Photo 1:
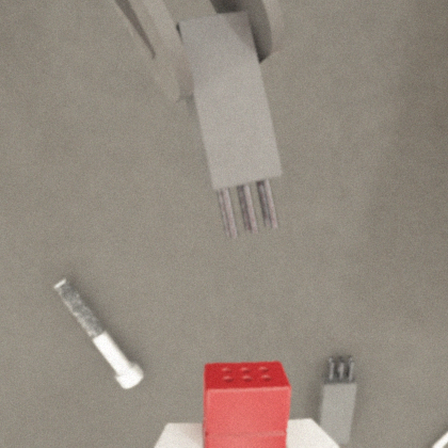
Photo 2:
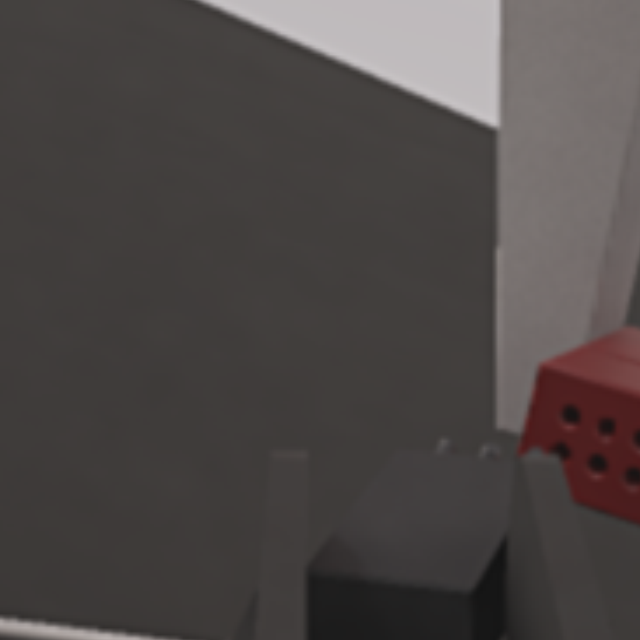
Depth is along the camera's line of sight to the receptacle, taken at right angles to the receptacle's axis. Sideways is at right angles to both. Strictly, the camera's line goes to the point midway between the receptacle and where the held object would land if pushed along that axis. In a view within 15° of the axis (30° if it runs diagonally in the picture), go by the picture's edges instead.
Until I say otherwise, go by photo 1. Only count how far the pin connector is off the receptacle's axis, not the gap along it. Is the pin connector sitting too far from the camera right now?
No

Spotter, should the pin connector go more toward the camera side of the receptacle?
No

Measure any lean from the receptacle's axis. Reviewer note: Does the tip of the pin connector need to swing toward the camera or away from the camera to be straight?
The tip needs to swing 2° away from the camera.

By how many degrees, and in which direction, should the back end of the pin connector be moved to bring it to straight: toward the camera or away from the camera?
2°, toward the camera

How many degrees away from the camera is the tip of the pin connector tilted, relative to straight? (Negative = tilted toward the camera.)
-2°

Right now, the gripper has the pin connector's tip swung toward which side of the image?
Right

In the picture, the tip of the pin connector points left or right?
right
